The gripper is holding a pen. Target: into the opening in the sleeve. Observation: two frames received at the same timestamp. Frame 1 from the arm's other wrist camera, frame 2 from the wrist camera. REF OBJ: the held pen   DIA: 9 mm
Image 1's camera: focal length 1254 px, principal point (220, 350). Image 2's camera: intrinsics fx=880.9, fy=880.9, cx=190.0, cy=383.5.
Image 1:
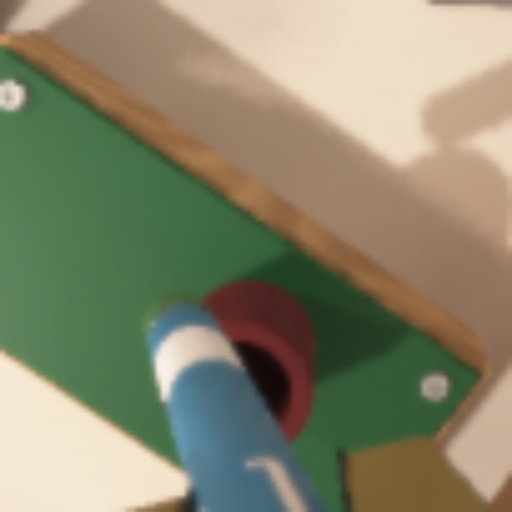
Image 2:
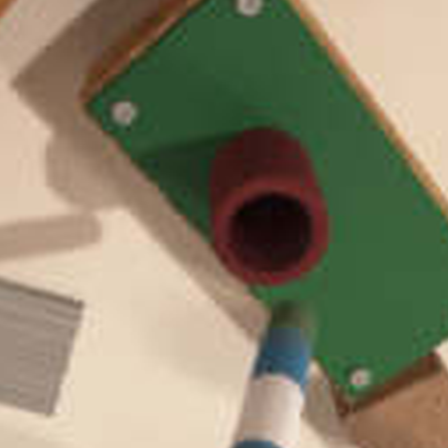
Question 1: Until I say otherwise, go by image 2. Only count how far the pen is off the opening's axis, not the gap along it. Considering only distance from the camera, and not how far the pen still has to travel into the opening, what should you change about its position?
Move it closer to the camera
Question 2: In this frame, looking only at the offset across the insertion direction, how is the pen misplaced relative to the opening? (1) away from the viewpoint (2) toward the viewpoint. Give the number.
1
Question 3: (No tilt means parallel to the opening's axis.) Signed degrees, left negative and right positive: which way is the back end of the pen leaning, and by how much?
-11.6°
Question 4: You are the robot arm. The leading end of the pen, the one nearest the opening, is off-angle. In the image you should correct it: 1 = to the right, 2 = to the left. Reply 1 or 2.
2
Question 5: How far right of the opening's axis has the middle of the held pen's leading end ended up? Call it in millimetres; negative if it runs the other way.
1.0
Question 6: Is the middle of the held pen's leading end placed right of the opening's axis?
yes
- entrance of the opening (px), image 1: (237, 393)
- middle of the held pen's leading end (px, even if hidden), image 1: (176, 323)
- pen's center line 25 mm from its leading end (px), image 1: (195, 364)
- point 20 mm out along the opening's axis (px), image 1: (225, 441)
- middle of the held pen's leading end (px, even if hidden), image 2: (292, 319)
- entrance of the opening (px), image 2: (270, 233)
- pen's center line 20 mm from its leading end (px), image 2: (278, 380)
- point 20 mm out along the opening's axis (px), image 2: (280, 286)
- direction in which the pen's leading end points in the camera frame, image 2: [0.21, -0.54, 0.81]
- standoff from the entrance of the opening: 7.0 mm
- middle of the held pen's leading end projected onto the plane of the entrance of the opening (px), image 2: (288, 300)
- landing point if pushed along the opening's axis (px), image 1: (183, 310)
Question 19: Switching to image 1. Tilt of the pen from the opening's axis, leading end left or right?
left
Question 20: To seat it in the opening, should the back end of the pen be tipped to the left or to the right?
left
